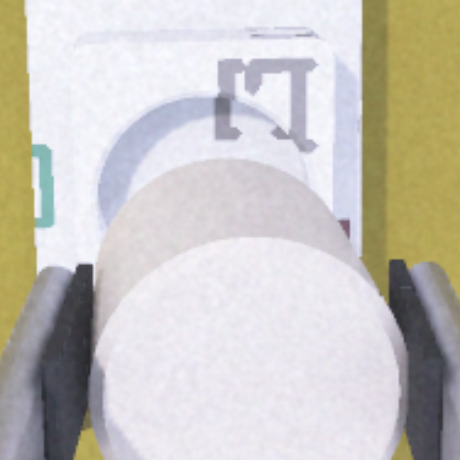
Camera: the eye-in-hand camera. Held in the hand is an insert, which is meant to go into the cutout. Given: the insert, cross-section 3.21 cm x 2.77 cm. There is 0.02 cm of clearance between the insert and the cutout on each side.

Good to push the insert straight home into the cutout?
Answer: Yes. It's lined up and straight, so guide it straight in.
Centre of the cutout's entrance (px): (204,203)
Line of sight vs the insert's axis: 17°
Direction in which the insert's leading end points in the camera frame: [-0.07, -0.23, 0.97]
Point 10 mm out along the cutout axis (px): (209,223)
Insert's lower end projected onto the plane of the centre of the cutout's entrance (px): (204,203)
